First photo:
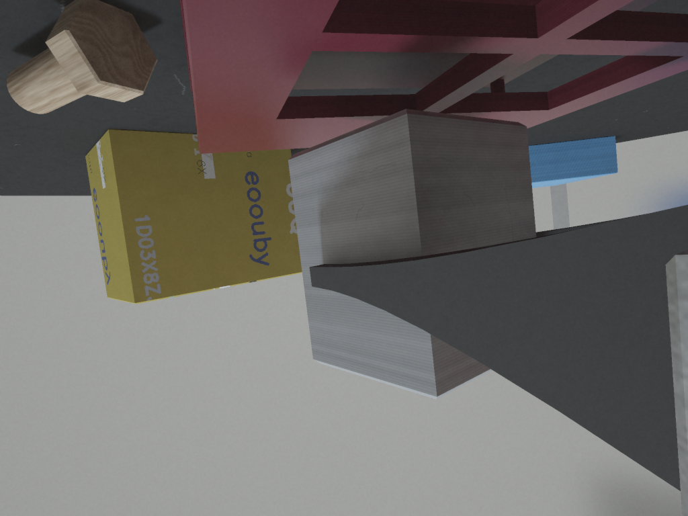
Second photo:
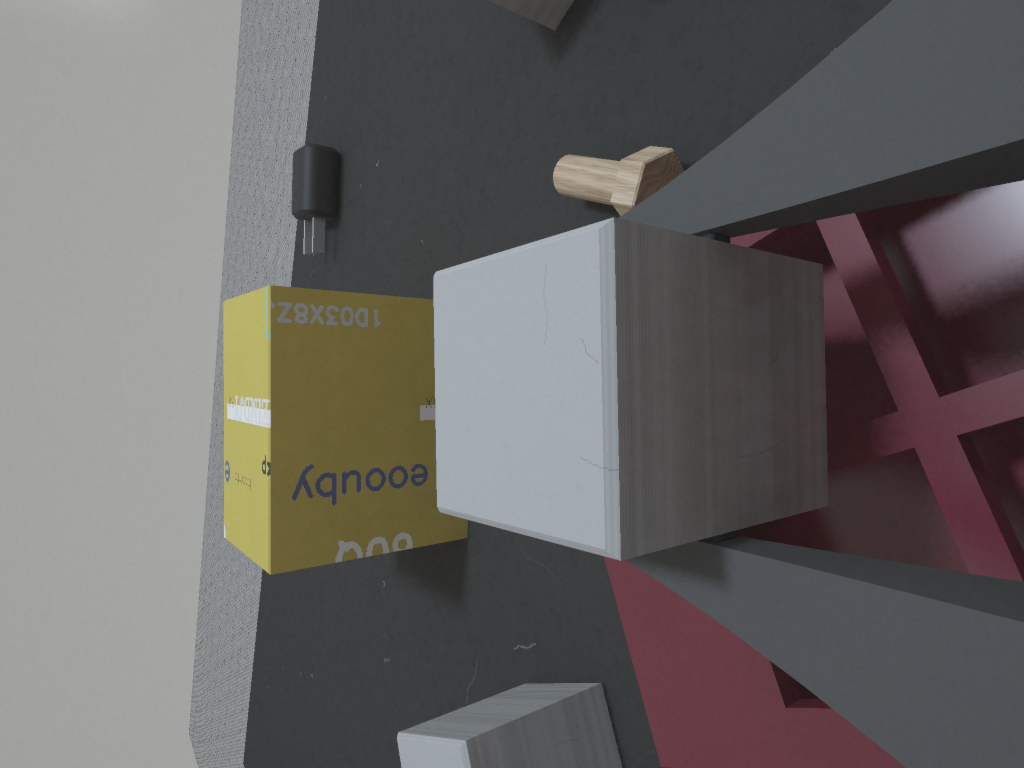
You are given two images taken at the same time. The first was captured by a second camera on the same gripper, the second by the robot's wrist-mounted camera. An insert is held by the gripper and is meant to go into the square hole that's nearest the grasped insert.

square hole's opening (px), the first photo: [378, 91]
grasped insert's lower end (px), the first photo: [402, 138]
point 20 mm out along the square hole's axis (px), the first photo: [388, 184]
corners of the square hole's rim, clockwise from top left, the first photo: [312, 50], [513, 53], [416, 114], [276, 119]
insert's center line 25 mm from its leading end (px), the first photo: [414, 248]
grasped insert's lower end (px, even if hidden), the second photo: [723, 386]
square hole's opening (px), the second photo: [755, 350]
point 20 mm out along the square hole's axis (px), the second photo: [691, 347]
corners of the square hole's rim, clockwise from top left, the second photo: [652, 307], [810, 208], [898, 410], [707, 474]
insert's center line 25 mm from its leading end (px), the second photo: [631, 388]
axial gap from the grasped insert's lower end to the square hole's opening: 9.6 mm
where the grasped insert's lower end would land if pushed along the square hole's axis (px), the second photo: [752, 386]
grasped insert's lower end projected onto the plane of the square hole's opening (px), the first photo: [398, 95]
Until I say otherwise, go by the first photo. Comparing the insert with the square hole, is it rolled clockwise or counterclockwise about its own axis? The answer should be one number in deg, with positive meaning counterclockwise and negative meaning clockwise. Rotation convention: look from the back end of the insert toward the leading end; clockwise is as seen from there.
-20.7
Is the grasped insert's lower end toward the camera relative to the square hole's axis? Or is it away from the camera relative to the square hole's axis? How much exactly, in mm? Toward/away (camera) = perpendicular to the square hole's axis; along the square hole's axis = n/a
5.4 mm away
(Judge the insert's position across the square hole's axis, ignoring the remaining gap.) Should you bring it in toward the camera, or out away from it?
In toward the camera
